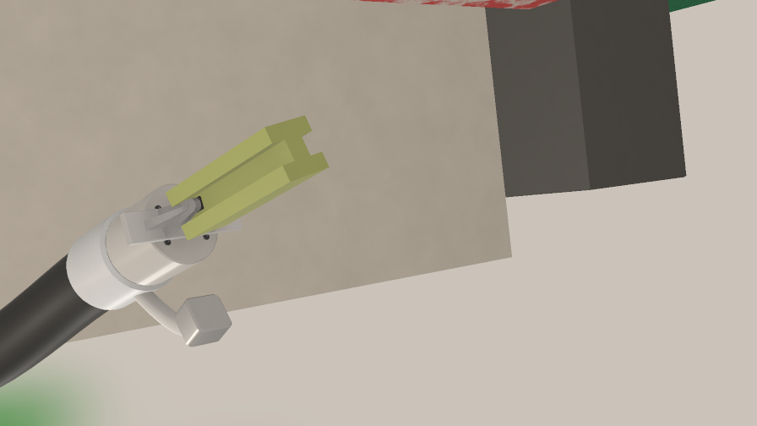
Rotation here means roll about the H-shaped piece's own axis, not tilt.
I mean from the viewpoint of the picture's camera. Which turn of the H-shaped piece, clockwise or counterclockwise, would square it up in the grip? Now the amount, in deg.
11° clockwise

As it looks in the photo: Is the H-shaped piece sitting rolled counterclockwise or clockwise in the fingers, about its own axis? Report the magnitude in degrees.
11° counterclockwise

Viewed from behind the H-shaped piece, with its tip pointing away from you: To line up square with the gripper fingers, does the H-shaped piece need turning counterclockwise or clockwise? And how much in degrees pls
11° counterclockwise
